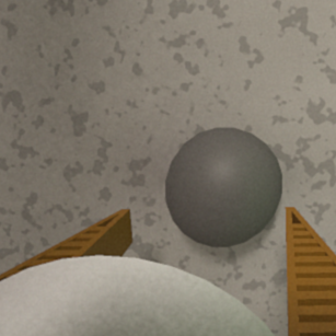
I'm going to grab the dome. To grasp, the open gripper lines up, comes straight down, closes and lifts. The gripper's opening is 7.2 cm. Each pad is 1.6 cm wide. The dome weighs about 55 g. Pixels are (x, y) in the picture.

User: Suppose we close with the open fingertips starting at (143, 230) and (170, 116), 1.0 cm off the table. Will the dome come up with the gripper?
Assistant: No.
